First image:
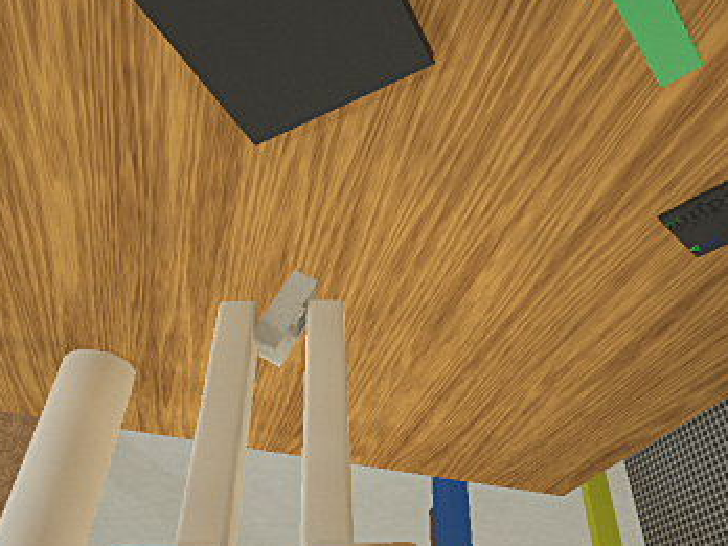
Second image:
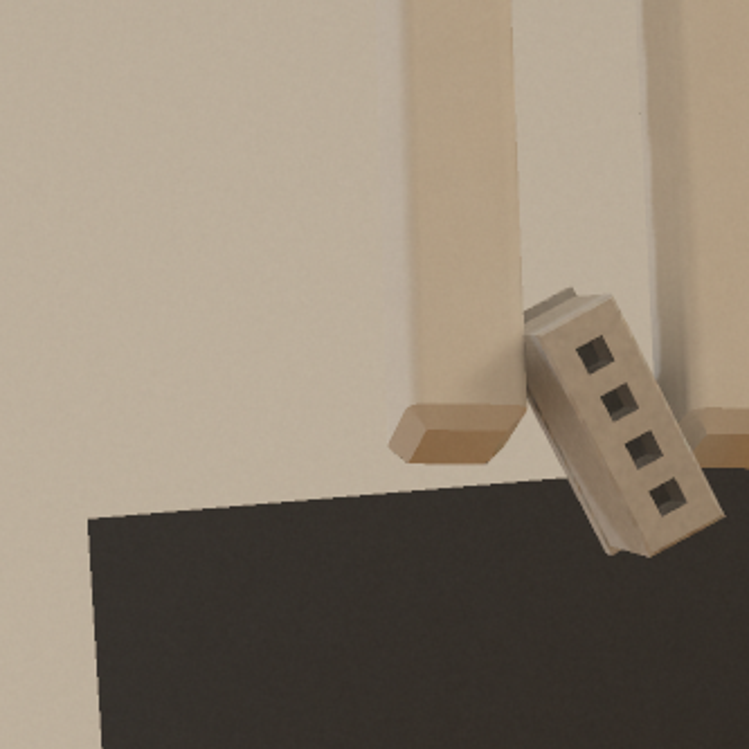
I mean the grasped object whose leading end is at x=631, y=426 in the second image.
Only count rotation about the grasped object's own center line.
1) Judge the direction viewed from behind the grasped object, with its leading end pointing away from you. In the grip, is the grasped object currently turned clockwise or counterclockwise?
Clockwise
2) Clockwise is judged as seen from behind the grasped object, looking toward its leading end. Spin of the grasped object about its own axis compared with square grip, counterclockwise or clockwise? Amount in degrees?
Clockwise, 29°
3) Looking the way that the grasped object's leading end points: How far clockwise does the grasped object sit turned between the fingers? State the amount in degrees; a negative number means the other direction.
29
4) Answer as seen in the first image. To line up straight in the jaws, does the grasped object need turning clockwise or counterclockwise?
Counterclockwise
